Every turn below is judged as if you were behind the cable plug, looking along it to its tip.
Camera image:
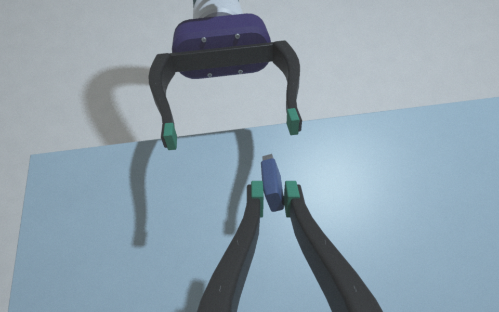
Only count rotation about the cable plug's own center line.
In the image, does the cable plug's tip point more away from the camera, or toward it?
away
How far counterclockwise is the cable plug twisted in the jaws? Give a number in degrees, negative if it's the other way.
18
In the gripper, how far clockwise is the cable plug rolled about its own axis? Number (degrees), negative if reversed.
-18
